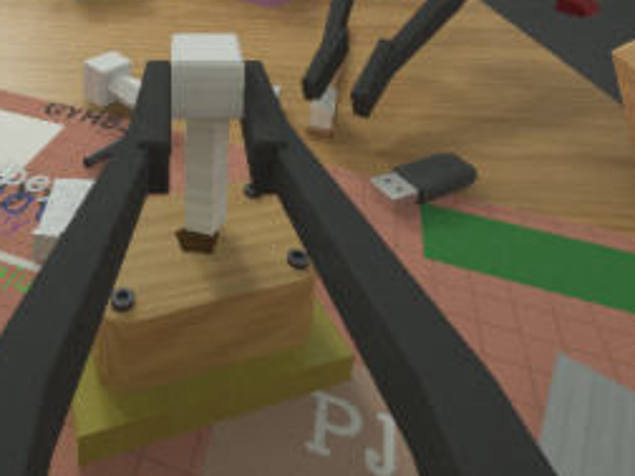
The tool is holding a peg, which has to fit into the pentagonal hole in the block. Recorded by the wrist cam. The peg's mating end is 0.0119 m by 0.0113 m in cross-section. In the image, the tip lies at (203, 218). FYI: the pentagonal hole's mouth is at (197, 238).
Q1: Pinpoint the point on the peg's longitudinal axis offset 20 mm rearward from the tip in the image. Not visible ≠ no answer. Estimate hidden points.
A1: (204, 152)
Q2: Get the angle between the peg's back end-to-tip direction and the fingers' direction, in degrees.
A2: 90
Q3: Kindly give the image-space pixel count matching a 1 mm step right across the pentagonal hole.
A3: 3.8
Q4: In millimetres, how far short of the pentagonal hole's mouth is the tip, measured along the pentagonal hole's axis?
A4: 2.5 mm
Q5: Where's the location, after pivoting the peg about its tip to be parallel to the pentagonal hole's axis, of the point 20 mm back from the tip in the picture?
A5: (207, 151)
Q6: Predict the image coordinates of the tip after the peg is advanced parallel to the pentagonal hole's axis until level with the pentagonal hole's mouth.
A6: (203, 227)
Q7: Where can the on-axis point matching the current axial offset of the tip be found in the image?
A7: (197, 229)
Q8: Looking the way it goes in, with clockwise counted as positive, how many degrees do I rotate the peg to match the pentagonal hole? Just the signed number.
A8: -18
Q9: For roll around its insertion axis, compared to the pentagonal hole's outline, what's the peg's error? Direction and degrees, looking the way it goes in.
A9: Clockwise 18°
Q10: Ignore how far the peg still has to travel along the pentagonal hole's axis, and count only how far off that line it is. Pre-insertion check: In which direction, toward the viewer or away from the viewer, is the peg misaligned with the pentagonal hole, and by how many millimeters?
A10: Away from the viewer, 4.3 mm
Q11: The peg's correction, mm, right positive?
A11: -1.4 mm
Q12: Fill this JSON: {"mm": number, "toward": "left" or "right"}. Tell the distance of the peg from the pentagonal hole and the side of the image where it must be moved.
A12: {"mm": 1.4, "toward": "left"}
